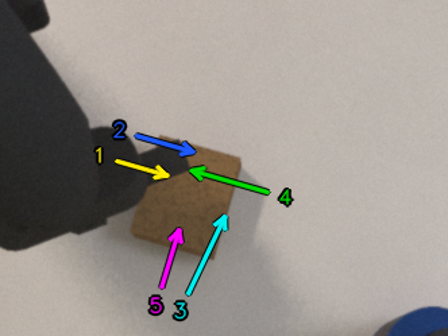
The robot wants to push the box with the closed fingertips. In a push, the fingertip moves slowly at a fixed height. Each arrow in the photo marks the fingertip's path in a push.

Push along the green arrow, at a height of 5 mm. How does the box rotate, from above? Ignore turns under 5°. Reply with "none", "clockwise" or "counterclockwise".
counterclockwise
